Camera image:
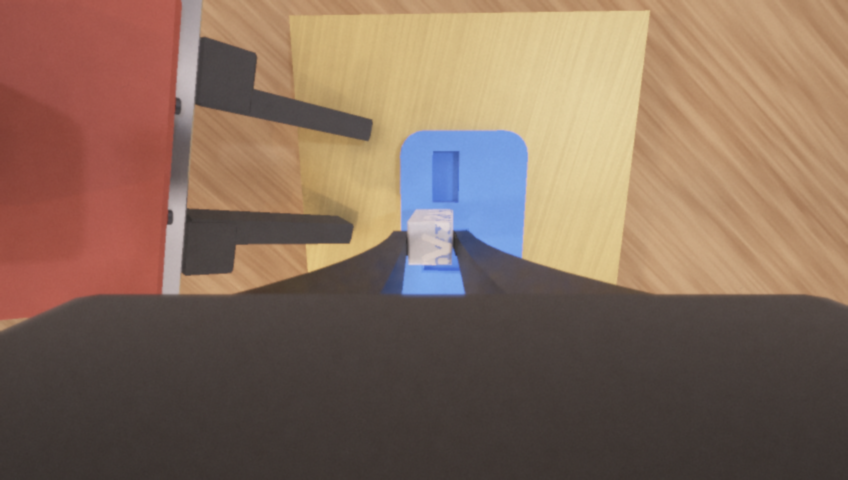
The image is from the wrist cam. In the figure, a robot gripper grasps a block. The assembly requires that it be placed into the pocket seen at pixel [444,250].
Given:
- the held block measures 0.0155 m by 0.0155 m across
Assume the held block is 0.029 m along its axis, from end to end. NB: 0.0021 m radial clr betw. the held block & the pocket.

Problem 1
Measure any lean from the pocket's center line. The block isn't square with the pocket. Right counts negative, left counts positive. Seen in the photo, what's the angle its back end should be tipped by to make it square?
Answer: -3°

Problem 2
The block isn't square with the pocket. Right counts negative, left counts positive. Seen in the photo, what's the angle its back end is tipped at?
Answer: 3°

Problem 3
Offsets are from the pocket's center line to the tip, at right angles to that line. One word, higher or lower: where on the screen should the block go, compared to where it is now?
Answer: lower

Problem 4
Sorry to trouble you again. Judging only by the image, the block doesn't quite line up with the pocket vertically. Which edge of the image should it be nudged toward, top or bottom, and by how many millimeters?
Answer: Bottom, 13.2 mm

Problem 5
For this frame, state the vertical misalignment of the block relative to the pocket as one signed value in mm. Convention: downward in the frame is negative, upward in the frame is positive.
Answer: +13.2 mm

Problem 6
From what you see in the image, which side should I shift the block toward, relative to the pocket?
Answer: The right
